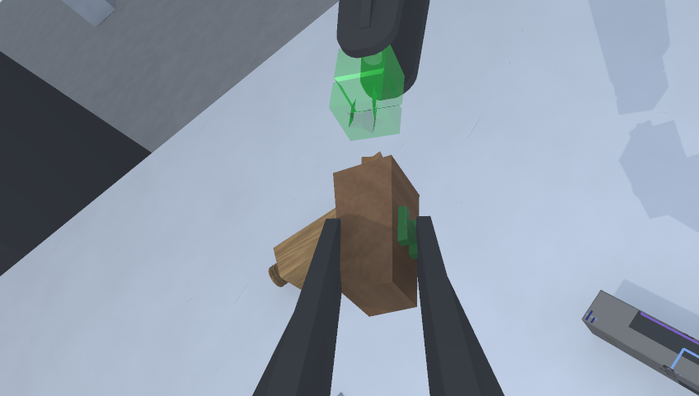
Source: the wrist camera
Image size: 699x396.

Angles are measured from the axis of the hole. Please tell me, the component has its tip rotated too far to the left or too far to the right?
Too far to the left.
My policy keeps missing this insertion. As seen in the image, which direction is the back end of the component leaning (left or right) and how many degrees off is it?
Right, 5.8 degrees
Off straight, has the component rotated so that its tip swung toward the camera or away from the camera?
Away from the camera
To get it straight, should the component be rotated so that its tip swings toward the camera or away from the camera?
Toward the camera
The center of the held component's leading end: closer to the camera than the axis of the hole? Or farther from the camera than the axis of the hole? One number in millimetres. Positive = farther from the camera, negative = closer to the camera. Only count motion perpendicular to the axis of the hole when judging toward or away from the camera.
+7
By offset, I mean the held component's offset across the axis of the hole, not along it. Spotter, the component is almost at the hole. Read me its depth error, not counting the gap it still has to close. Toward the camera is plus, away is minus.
-7 mm
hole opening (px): [364, 121]
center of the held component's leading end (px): [376, 161]
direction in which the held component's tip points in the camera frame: [0.00, -0.81, 0.59]
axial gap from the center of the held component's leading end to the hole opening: 8 mm
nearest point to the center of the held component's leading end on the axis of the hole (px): [361, 145]
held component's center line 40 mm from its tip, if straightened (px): [362, 293]
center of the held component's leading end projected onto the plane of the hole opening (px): [379, 138]
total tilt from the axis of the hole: 8.3°
